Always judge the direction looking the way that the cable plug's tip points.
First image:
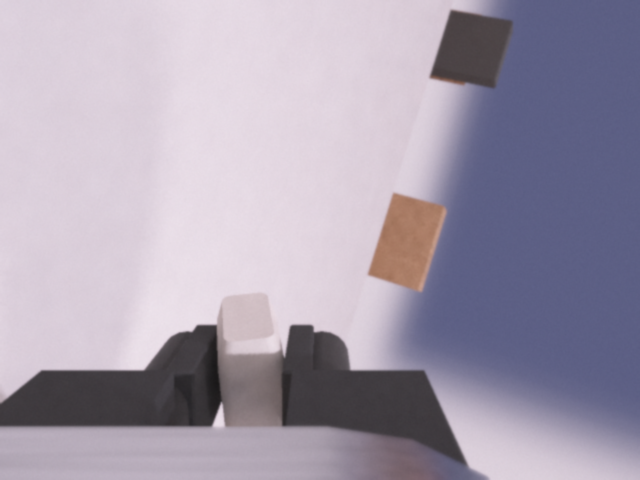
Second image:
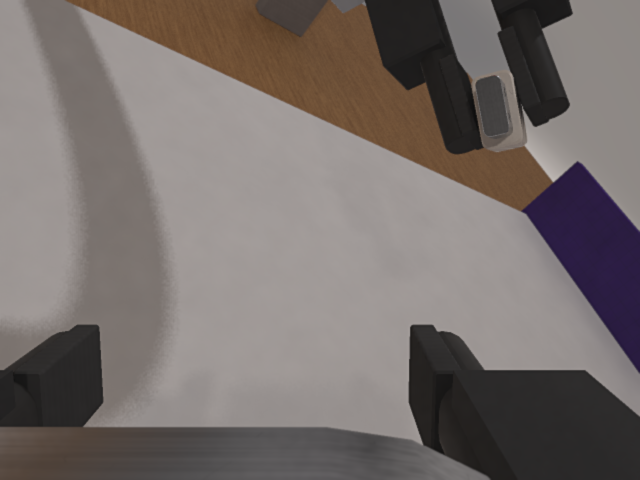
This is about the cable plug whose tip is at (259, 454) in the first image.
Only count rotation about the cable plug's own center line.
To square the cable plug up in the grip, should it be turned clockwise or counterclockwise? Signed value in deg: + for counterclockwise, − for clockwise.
-9
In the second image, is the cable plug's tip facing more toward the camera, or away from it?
toward
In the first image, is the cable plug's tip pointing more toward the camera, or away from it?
away
